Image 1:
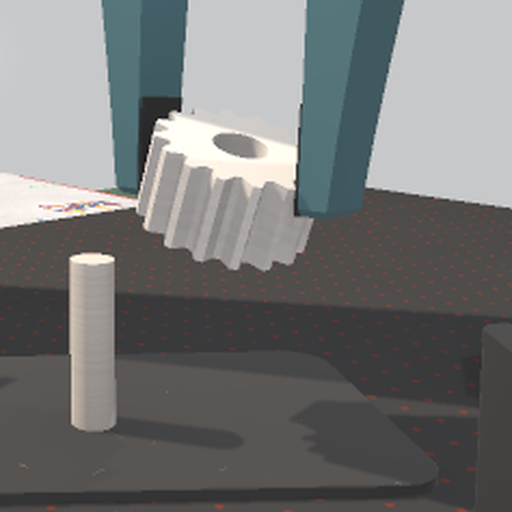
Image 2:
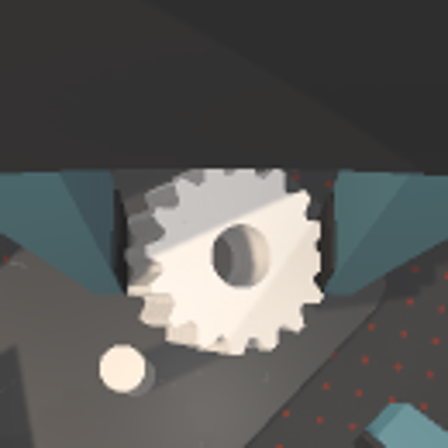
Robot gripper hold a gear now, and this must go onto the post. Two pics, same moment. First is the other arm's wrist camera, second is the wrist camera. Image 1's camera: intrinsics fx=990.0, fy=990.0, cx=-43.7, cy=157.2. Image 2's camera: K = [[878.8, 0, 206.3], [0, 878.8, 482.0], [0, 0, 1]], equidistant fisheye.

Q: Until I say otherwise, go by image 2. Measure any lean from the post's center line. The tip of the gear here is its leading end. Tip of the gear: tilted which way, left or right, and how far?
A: 20° to the left
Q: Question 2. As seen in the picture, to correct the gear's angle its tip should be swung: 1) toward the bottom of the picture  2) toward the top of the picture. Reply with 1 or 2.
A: 1
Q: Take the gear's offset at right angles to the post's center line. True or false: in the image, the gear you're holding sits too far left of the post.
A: False
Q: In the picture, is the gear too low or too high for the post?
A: It's too high in the picture.
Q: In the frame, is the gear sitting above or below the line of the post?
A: Above
